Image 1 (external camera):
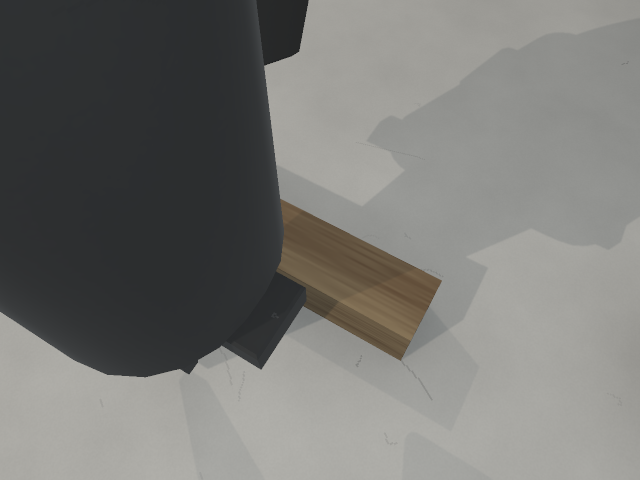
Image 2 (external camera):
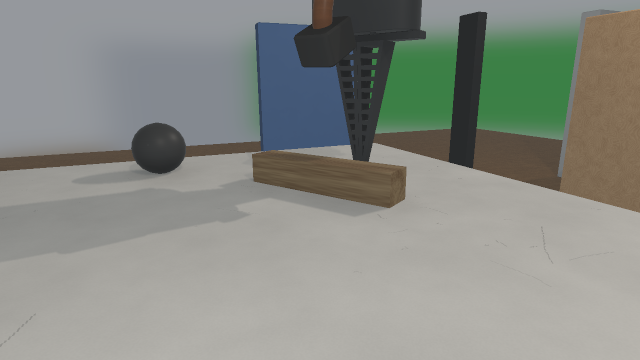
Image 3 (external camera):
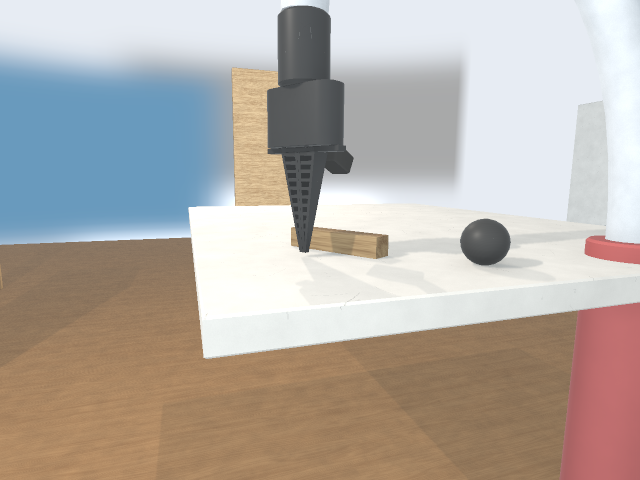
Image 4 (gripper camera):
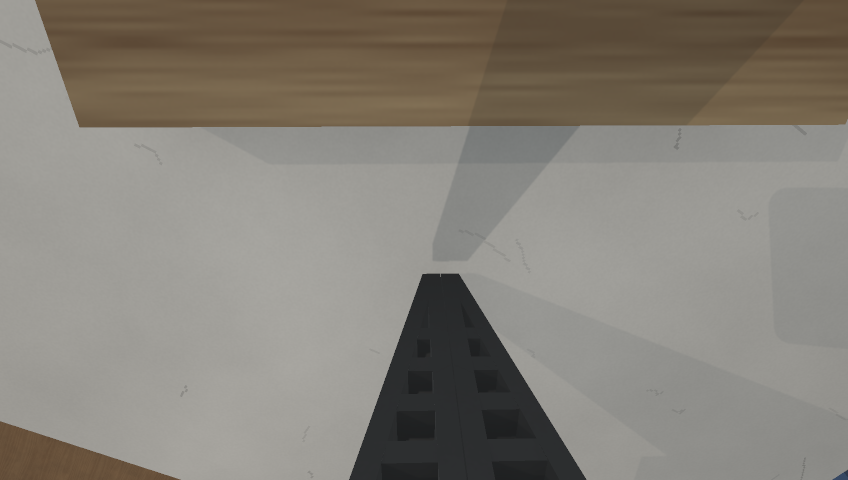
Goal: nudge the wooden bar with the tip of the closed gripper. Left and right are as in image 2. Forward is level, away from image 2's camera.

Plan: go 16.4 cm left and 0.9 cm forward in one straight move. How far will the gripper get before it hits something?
About 7.5 cm
